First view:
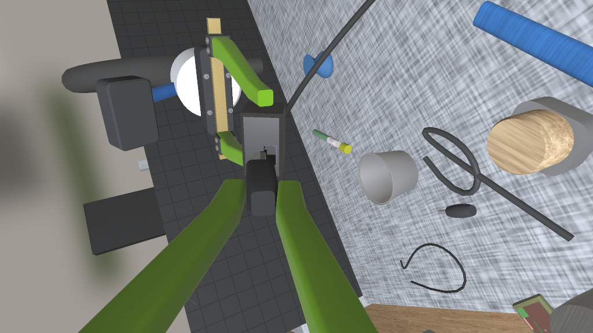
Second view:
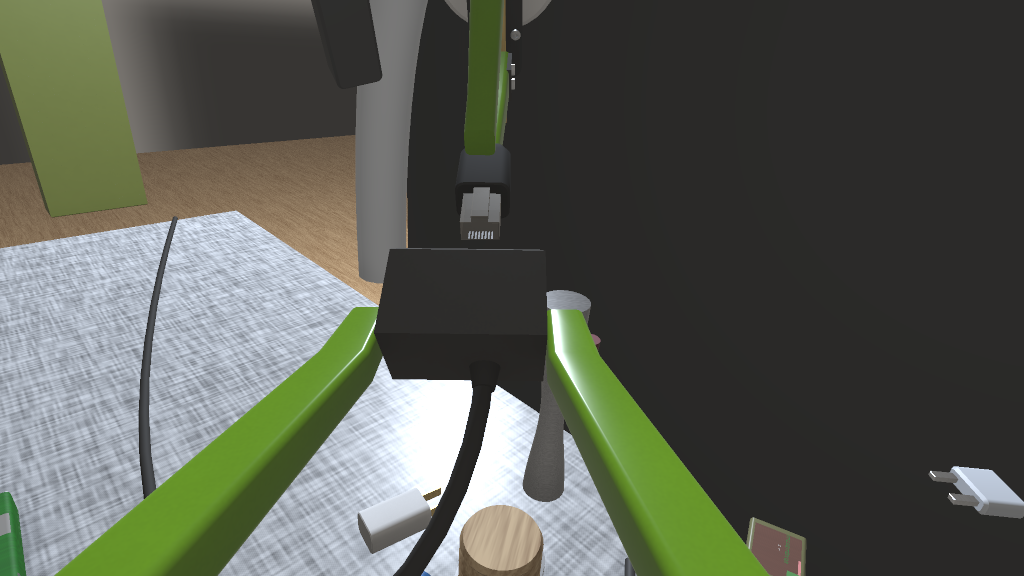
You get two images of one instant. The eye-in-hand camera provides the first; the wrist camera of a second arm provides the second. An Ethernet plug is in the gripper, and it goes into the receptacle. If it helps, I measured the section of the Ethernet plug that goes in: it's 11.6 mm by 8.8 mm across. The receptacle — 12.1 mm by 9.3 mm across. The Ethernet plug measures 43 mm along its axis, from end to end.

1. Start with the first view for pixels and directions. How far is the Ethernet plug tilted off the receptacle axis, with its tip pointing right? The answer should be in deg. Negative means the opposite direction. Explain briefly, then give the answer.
Tip at [259, 161]
30 mm back along its center line: [261, 189]
If it were straight, that would be at [250, 189]
The difference has a component of 11.0 px right
At about 2.18 px/mm, that's 11.0 / 2.18 = 5.0 mm
Its tail end leans asin(5.0 / 30) = 10° that way, so its tip points left
Final answer: -10

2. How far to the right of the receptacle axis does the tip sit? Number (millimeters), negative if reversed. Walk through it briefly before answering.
Tip at [259, 161], receptacle at [269, 155]
Gap along the axis ≈ 15.8 mm
Pushed straight in, it lands at [263, 150]
Its miss has a component of 8.0 px left
Scale that way ≈ 1.7 px/mm
Offset = 8.0 / 1.7 = 4.7 mm
Final answer: -4.7

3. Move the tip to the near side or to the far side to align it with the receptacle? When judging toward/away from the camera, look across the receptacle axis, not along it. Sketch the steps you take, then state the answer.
The first view: tip at [259, 161], receptacle at [269, 155]
The second view: tip at [479, 231], receptacle at [489, 282]
Let g be the gap along the axis, d the offset away from the first view's camera, and s the offset to the right in the first view
s ≈ -4.7 mm
In the first view it looks 4.7 mm out along the axis: 0.42 g + 0.91 d + 0.03 s = 4.7
In the second view it looks 15.0 mm out along the axis: 0.81 g + 0.2 d - 0.56 s = 15.0
Solving: g = 15.8 mm, d = -1.9 mm
Final answer: far side
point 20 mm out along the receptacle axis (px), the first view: [265, 170]
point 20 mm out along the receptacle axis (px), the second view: [491, 229]
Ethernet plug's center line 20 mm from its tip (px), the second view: [483, 192]
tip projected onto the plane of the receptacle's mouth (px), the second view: [477, 273]
